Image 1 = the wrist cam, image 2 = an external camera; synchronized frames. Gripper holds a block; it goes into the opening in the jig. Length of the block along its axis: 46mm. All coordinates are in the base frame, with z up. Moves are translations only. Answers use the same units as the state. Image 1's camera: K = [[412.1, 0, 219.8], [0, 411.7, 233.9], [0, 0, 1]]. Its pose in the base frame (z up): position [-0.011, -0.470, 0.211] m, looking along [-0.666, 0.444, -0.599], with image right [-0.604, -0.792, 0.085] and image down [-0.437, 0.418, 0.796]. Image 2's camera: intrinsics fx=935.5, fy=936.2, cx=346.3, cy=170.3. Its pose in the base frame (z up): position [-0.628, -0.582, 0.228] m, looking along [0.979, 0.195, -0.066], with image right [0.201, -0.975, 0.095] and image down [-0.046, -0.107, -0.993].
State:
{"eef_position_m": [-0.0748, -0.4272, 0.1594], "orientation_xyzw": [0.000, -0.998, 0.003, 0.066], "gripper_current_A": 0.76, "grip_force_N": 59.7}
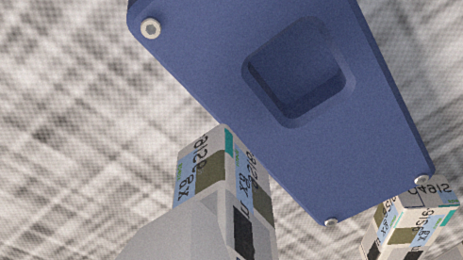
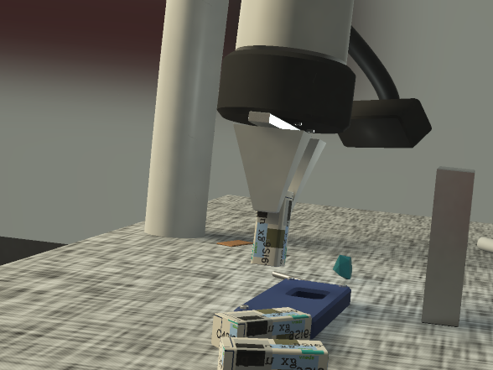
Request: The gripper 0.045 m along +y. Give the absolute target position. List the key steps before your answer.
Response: Now at [-0.0748, -0.4272, 0.1594]
Move by [0.0000, 0.0450, 0.0000]
x: -0.0748 + 0.0000 = -0.0748
y: -0.4272 + 0.0450 = -0.3822
z: 0.1594 + 0.0000 = 0.1594
Answer: [-0.0748, -0.3822, 0.1594]
